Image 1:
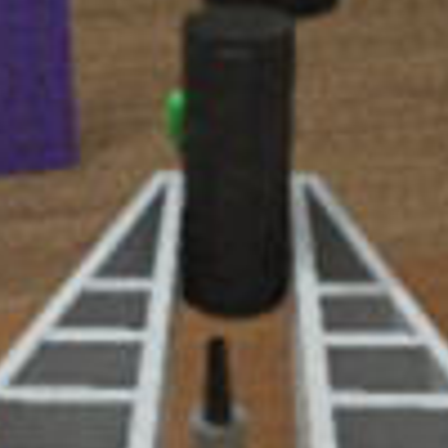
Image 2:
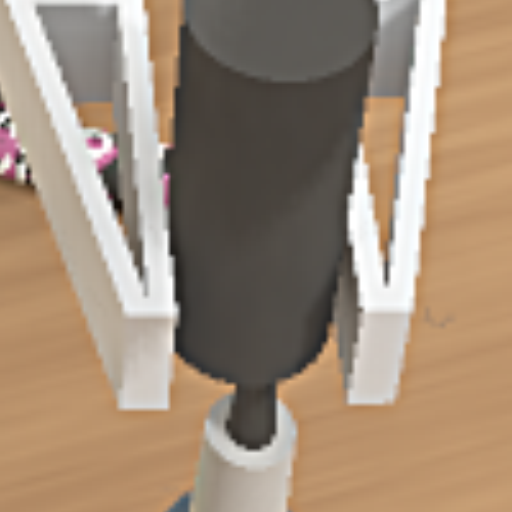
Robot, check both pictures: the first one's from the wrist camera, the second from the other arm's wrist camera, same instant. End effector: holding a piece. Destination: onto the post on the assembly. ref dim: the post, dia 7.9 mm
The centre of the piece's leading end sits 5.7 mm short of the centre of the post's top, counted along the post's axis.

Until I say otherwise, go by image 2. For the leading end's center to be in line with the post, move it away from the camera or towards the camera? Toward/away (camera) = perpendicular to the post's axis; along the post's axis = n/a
away
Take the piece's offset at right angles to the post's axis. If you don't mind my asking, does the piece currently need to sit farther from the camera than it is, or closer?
farther
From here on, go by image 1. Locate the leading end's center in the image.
(234, 294)
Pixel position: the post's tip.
(216, 340)
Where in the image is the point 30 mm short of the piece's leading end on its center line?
(237, 57)
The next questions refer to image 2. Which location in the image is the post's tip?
(263, 344)
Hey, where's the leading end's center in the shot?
(243, 314)
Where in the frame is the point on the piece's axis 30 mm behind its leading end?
(275, 47)
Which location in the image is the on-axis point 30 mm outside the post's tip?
(304, 84)
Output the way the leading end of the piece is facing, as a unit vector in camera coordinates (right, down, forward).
[0.01, 0.74, 0.67]
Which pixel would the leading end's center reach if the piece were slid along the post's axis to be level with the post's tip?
(237, 359)
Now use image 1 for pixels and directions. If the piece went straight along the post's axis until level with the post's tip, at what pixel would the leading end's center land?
(234, 334)
